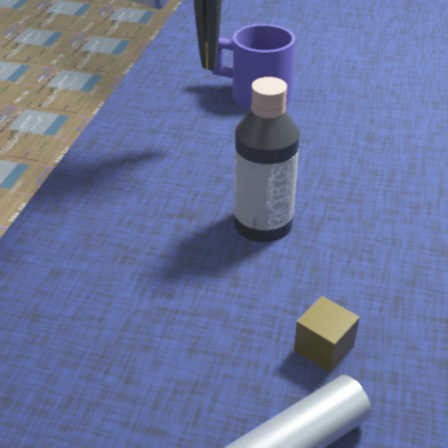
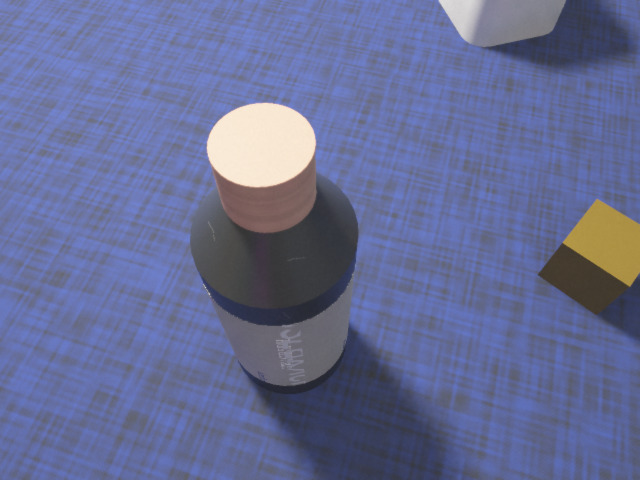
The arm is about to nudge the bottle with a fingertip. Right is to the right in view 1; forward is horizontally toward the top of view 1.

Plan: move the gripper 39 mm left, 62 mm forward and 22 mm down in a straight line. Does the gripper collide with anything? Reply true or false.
false
